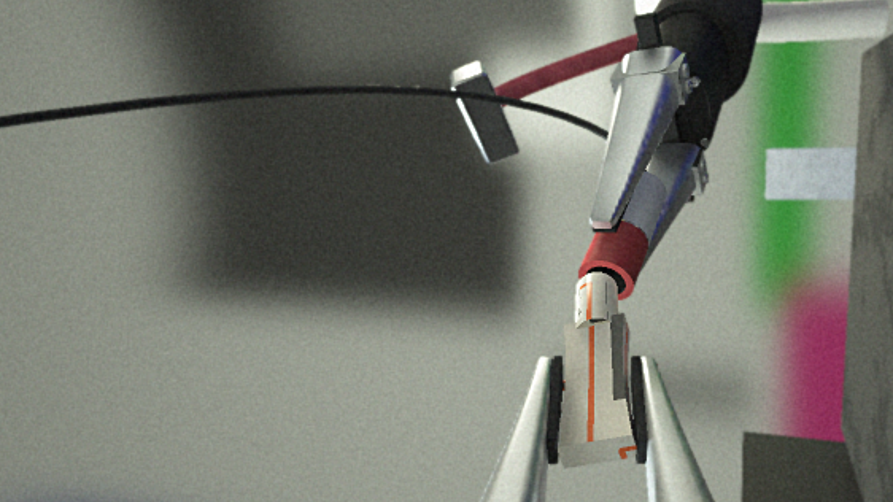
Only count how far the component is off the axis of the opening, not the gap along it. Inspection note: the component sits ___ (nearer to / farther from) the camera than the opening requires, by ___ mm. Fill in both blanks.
Nearer to, 7.1 mm
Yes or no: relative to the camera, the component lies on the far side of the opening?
No
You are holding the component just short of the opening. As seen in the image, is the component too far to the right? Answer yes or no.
No
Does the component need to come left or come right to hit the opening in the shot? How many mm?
Right, 2.0 mm
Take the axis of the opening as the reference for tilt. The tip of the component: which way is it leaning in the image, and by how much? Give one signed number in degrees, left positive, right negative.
14°
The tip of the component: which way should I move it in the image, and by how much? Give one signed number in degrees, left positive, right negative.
-14°
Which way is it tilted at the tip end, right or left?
left
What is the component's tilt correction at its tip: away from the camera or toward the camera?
The tip needs 16° toward the camera.
